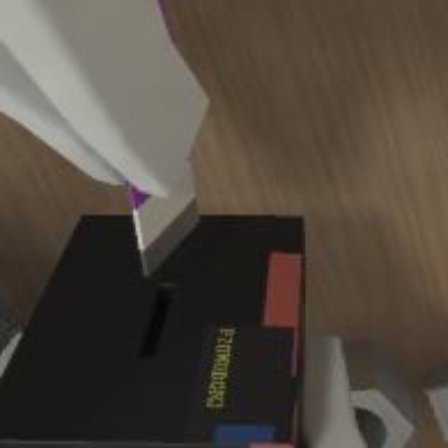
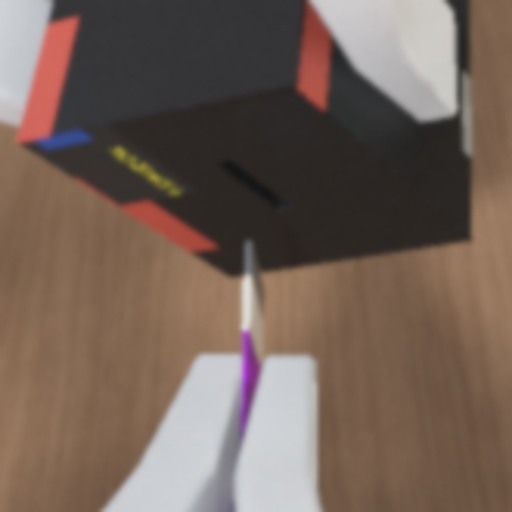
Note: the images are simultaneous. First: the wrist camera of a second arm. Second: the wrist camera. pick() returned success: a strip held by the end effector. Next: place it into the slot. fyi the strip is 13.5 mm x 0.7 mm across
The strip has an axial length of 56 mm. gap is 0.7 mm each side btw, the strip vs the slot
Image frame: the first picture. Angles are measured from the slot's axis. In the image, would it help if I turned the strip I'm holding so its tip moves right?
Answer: No
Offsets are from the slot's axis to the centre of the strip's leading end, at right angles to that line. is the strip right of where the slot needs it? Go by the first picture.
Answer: yes
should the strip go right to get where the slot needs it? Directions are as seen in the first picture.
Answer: no
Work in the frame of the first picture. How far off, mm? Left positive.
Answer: -3 mm
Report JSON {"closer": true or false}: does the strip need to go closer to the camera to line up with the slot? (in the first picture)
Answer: {"closer": true}
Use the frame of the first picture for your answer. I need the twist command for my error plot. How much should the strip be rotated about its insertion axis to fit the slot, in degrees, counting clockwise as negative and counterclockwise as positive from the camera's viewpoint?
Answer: 23.5°
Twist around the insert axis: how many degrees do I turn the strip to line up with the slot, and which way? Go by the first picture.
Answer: 23.5°, counterclockwise
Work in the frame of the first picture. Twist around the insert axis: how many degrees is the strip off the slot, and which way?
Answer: 23.5°, clockwise
